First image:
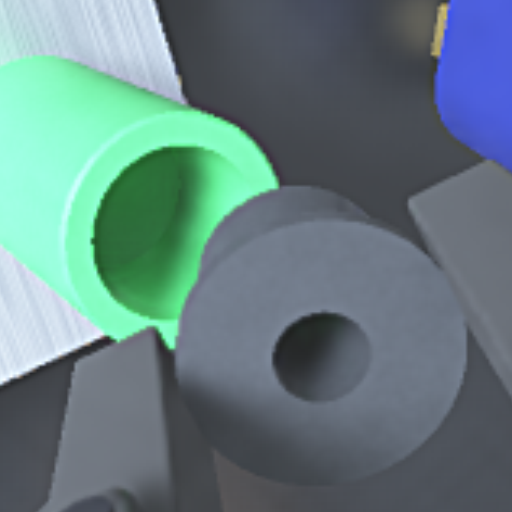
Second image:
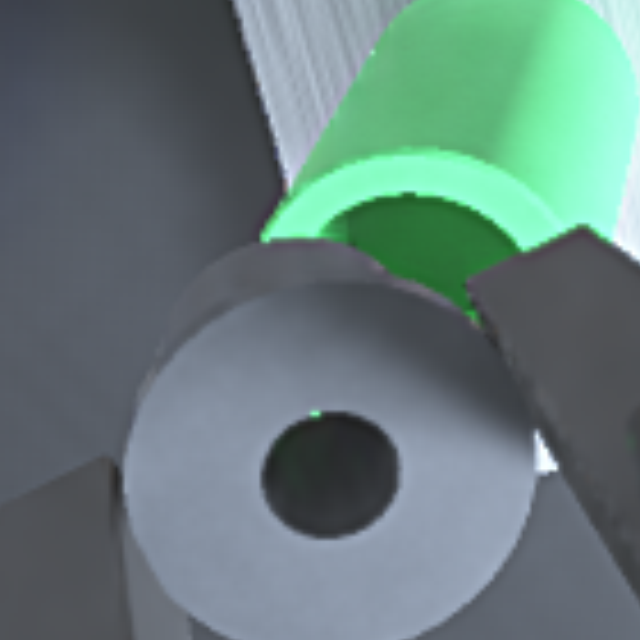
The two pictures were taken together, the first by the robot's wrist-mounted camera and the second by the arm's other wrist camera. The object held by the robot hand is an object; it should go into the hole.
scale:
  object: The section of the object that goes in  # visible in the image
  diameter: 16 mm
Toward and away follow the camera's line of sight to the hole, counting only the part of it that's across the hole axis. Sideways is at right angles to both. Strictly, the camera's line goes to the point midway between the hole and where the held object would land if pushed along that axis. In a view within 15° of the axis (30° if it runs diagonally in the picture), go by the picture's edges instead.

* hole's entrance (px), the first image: [176, 233]
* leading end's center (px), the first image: [292, 276]
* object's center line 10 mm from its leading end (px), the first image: [309, 324]
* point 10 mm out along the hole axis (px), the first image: [223, 262]
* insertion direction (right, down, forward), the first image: [-0.35, -0.25, 0.90]
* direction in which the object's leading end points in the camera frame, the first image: [-0.02, -0.37, 0.93]
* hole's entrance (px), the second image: [415, 311]
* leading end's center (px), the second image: [291, 364]
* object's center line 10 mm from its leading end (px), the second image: [314, 430]
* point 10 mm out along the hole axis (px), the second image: [387, 380]
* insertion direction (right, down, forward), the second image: [0.32, -0.43, 0.84]
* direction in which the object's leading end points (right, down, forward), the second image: [-0.02, -0.37, 0.93]
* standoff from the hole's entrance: 12.1 mm
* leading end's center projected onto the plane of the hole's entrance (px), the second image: [331, 282]
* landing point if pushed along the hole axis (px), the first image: [231, 241]
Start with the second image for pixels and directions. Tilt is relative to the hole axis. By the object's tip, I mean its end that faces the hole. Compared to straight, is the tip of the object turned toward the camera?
No
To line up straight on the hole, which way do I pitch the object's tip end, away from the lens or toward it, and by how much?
Toward the lens, 12°
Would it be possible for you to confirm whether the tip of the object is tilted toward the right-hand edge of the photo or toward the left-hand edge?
It is tilted toward the left-hand edge.
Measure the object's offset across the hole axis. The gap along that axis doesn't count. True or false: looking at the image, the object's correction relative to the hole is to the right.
True
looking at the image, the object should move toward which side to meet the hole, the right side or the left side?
the right side
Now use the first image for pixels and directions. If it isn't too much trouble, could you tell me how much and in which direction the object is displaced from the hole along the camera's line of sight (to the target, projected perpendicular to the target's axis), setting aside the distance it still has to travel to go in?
5.3 mm away from the camera
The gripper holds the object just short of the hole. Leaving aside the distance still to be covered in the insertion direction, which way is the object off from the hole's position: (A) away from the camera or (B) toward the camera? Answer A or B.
A
